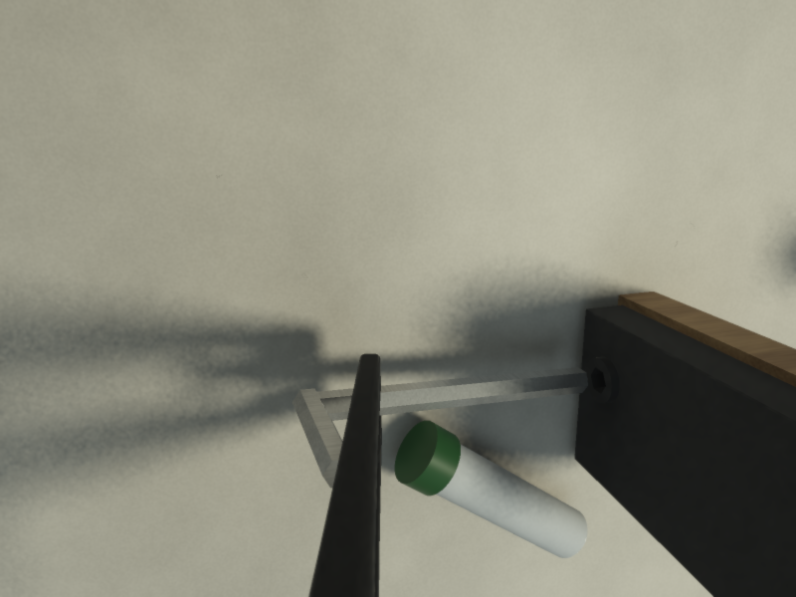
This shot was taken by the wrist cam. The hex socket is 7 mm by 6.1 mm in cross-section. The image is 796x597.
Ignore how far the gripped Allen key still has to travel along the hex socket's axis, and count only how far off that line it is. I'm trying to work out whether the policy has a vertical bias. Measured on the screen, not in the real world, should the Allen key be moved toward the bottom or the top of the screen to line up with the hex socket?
Bottom
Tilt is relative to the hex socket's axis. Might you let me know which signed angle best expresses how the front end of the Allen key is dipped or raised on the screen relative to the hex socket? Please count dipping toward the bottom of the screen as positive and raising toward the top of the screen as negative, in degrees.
+2°
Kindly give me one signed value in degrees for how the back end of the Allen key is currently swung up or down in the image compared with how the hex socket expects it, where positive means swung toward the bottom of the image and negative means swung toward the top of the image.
-2°
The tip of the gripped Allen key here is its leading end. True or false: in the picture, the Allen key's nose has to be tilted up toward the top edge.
True
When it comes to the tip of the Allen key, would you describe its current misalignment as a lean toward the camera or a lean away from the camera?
Away
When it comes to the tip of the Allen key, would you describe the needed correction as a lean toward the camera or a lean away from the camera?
Toward
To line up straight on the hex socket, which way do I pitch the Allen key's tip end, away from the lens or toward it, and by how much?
Toward the lens, 7°
